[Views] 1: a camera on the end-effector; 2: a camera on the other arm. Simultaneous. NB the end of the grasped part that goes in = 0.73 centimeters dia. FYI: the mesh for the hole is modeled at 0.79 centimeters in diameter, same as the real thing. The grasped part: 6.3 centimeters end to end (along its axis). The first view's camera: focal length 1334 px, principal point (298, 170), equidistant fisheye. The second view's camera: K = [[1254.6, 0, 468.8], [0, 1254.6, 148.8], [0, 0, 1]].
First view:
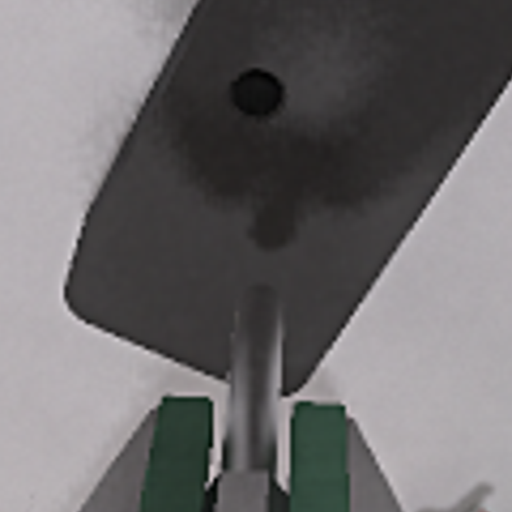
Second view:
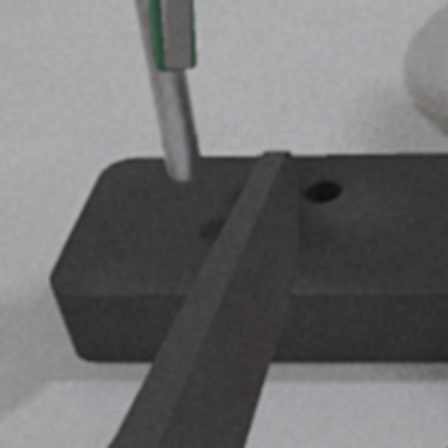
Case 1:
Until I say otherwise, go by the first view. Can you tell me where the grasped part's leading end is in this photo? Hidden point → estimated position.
(261, 294)

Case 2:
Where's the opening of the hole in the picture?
(256, 95)

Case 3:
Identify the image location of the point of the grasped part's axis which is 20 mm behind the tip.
(255, 368)

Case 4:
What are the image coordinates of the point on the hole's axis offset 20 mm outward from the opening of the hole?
(249, 159)

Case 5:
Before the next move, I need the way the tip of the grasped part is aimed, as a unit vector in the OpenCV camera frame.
[0.01, -0.44, 0.90]

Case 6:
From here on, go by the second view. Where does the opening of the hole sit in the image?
(322, 189)

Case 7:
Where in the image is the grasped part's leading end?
(187, 181)

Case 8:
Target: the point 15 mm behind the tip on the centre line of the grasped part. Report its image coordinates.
(176, 121)

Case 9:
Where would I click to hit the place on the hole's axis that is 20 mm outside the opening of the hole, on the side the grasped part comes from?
(309, 115)

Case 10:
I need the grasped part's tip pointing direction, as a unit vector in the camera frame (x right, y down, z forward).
[0.01, 0.81, 0.59]

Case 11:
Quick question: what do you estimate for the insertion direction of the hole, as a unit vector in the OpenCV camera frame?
[0.07, 0.80, 0.60]

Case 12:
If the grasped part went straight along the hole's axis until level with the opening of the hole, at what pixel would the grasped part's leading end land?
(200, 231)

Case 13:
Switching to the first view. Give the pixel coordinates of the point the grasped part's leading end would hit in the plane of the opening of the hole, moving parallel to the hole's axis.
(264, 247)

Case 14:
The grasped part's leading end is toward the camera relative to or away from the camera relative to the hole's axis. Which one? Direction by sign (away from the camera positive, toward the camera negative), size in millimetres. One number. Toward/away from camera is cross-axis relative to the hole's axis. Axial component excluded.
27

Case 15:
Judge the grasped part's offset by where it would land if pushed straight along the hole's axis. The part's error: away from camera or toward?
Away from the camera.

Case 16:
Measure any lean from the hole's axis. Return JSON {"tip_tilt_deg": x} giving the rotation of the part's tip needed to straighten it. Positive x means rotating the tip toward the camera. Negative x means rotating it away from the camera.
{"tip_tilt_deg": 3}

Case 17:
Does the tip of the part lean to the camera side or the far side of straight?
It leans to the far side, by 3°.

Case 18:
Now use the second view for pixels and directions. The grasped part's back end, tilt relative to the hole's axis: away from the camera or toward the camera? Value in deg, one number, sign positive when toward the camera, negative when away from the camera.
0

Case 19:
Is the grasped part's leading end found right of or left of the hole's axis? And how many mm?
27 mm left

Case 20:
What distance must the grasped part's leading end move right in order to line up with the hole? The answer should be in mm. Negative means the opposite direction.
27
